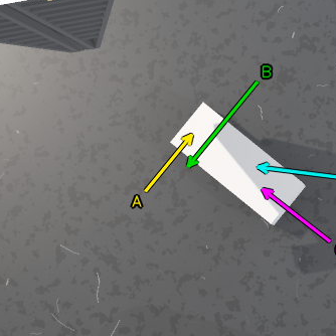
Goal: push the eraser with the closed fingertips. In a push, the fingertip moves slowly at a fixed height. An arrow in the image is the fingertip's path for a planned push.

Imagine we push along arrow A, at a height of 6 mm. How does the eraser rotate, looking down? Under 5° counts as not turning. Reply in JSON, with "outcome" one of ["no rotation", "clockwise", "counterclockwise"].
{"outcome": "clockwise"}
